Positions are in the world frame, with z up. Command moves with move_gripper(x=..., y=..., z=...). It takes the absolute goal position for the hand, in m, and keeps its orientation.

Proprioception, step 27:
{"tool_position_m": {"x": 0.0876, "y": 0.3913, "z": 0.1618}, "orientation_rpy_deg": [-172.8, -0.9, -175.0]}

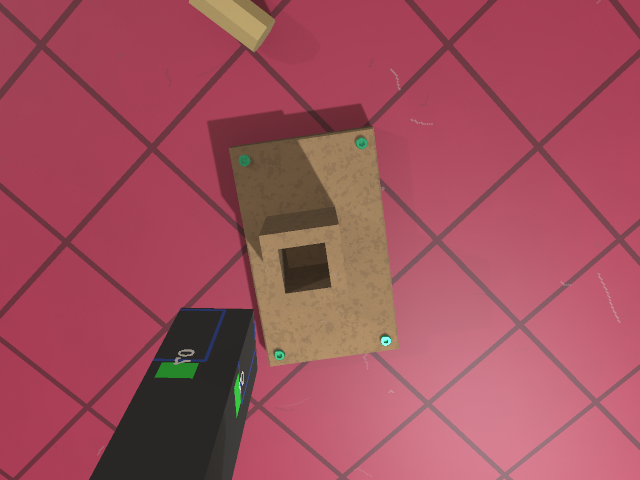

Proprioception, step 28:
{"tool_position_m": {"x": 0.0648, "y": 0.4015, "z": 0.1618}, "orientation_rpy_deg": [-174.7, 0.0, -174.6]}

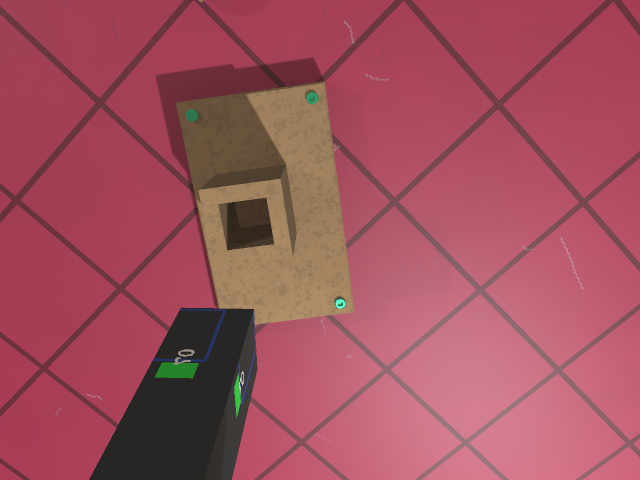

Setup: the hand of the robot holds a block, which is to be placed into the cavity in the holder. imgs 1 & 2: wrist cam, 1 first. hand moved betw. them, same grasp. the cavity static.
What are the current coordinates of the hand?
{"x": 0.0648, "y": 0.4015, "z": 0.1618}
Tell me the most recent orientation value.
[-174.7, 0.0, -174.6]
